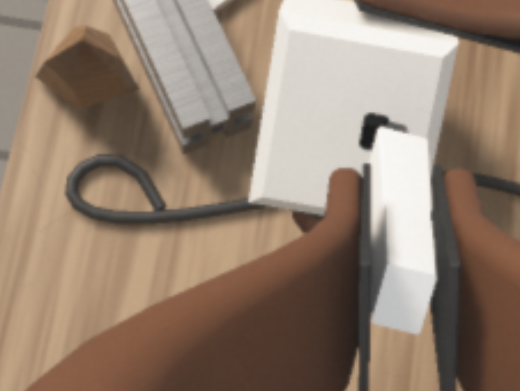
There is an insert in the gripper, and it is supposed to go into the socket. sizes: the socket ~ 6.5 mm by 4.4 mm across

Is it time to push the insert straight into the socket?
Not yet. Swing the insert's rear end 3 degrees farther from the camera, pivoting on its tip. Twist it 5 degrees counterclockwise, as seen from its rear end. Shift the insert 3.2 mm left and 0.7 mm closer to the camera. Then push it straight in.
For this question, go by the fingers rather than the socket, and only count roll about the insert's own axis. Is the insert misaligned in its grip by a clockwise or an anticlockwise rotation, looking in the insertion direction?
Clockwise
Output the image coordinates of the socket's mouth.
[374, 132]
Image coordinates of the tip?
[393, 139]
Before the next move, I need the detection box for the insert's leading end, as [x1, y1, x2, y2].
[378, 120, 408, 158]
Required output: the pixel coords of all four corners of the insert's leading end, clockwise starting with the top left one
[387, 120], [408, 125], [399, 158], [378, 153]
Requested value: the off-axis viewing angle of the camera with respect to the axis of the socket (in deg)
17
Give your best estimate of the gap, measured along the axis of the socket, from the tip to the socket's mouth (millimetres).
1.5
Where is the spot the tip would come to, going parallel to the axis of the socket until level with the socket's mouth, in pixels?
[393, 136]
